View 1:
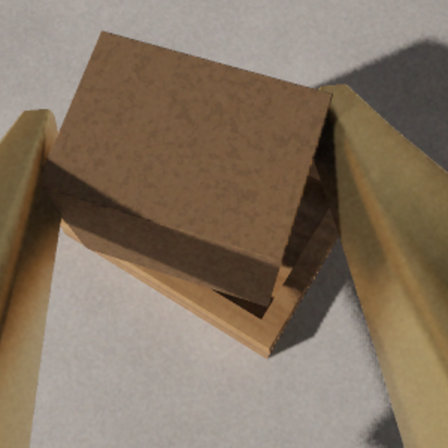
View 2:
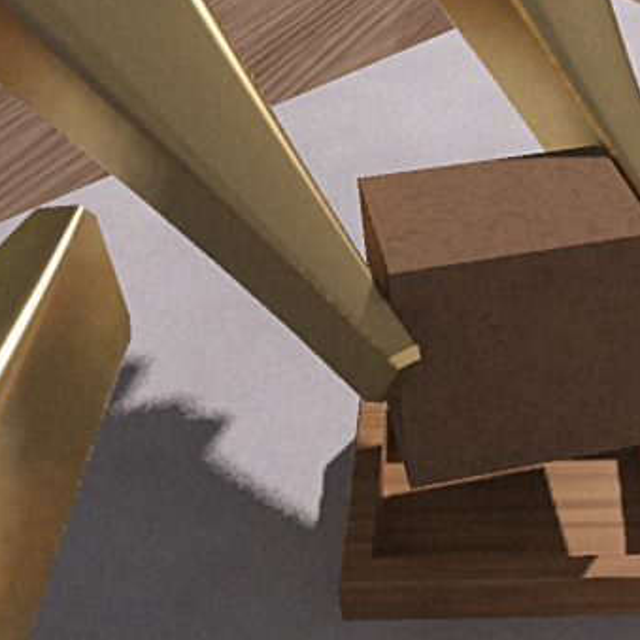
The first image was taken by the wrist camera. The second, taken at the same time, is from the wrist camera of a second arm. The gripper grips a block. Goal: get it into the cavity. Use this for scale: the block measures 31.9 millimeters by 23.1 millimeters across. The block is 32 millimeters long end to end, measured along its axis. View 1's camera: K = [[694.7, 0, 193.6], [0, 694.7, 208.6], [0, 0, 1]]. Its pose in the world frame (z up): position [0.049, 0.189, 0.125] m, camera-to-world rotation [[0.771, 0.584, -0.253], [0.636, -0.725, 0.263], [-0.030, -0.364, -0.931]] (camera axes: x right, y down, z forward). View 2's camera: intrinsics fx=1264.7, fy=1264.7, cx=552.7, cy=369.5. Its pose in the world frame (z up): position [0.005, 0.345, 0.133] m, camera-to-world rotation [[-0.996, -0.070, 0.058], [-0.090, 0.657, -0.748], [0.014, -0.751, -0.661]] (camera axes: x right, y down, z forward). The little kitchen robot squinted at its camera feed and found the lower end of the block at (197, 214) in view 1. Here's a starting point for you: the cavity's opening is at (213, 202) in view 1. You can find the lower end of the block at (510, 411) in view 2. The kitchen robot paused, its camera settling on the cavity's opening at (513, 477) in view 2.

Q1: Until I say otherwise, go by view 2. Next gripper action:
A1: Swing the block's top 4 degrees toward the camera, pivoting on its bottom. Twist it 14 degrees clockwise, as seen from its top. Shift the block 5.5 mm toward the camera. Then guide it straight in.

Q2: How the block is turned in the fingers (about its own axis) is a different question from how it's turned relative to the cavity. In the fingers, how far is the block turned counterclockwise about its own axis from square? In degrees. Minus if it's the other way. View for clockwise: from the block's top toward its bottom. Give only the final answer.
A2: -23
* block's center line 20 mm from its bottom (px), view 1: (191, 173)
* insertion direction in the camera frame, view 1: [0.03, 0.36, 0.93]
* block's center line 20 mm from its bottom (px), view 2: (506, 289)
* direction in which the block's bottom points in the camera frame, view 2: [0.01, 0.79, 0.61]
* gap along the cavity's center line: 7.1 mm
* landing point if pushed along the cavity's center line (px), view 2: (510, 449)
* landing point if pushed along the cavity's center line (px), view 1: (198, 228)

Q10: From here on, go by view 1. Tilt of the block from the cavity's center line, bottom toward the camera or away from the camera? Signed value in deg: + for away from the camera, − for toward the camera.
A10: 4

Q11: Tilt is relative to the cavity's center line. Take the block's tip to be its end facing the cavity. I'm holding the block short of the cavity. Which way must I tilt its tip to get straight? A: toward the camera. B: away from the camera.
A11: A
